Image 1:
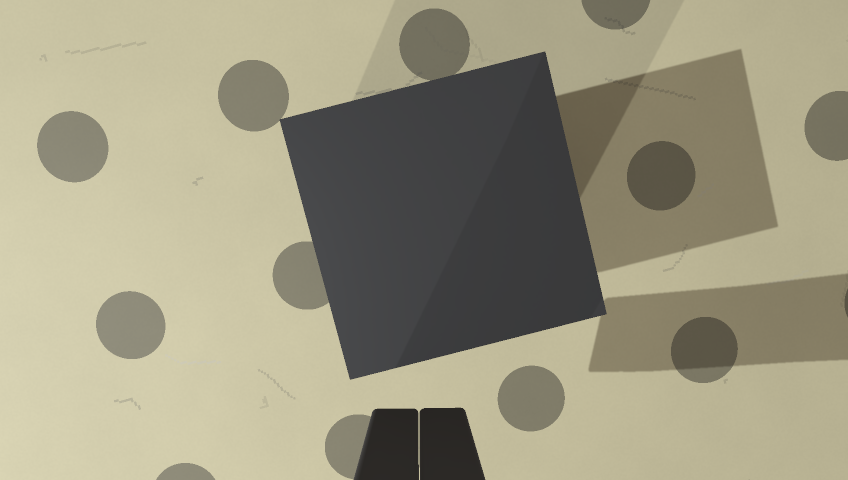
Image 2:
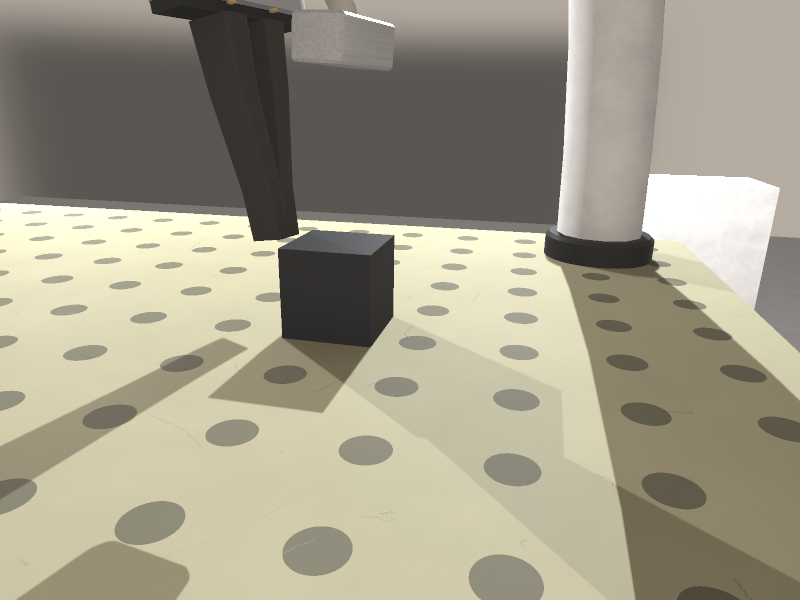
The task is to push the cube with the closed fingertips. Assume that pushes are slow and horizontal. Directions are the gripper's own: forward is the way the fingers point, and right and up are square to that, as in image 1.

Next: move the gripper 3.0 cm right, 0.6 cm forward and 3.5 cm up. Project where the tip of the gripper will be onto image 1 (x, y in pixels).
[565, 282]

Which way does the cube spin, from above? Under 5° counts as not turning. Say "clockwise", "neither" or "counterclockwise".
counterclockwise
